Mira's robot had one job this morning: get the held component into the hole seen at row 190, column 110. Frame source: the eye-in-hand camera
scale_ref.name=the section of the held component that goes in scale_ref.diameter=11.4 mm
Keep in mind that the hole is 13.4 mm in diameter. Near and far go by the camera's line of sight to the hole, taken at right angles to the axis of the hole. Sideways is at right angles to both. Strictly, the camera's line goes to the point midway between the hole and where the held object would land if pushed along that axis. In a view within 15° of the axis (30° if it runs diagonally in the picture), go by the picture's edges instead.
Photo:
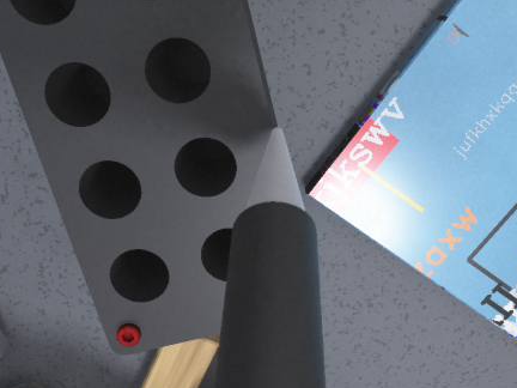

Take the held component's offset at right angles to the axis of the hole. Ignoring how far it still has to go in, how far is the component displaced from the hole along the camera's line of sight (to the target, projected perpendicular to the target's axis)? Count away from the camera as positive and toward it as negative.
-26.2 mm

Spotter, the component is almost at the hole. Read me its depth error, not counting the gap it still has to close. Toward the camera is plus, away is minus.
+26.2 mm

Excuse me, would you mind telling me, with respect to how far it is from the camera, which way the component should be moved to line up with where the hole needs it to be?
Farther from the camera

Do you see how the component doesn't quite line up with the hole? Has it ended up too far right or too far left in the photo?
It's ended up too far right.

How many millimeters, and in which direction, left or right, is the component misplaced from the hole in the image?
27.9 mm, right

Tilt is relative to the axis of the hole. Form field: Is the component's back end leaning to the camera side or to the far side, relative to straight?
The back end leans 20° to the far side.

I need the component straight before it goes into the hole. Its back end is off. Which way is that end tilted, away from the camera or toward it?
Away from the camera.
